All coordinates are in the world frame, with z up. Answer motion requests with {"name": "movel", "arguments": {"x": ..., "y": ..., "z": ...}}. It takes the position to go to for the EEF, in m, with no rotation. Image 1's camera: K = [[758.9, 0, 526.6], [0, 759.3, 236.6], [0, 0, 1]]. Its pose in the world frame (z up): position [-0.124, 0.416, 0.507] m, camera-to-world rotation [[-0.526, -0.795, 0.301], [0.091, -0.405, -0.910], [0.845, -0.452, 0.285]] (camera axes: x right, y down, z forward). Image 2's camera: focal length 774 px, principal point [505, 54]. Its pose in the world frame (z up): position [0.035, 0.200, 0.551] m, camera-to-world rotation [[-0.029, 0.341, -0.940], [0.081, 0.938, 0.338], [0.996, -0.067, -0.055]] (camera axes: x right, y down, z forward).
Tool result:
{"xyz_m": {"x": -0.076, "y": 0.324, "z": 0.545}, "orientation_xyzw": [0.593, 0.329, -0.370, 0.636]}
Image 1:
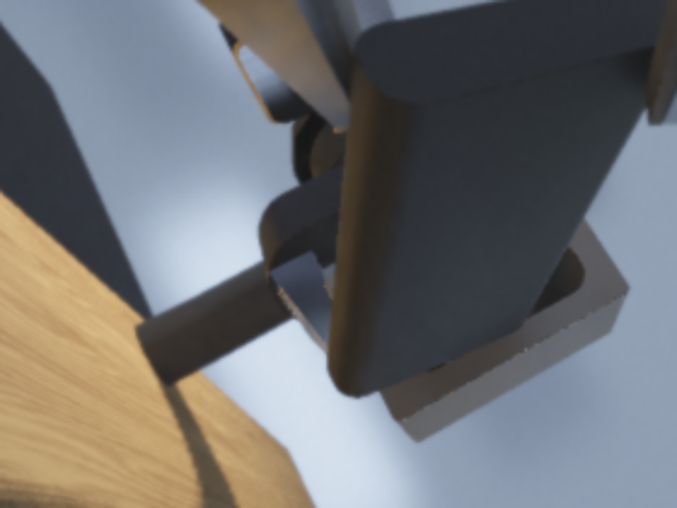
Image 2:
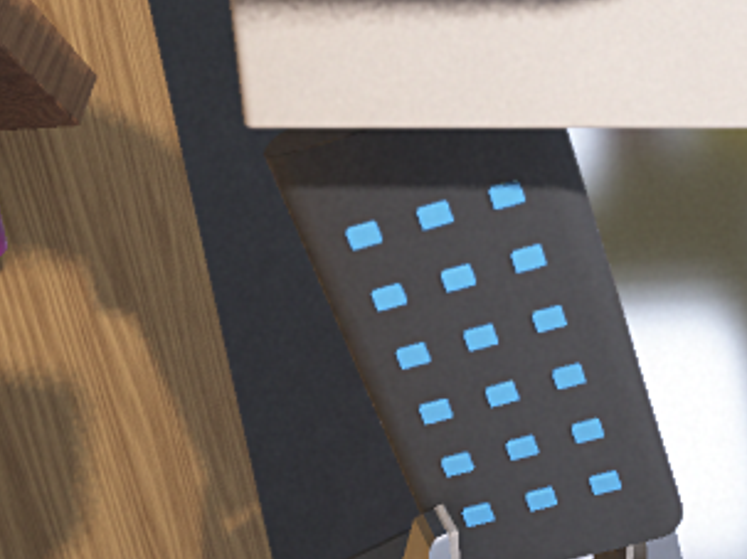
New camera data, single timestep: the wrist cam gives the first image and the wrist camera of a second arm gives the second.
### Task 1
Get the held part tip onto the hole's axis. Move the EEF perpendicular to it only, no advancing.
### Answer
{"name": "movel", "arguments": {"x": -0.074, "y": 0.325, "z": 0.562}}
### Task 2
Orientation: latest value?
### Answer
[0.593, 0.329, -0.370, 0.636]
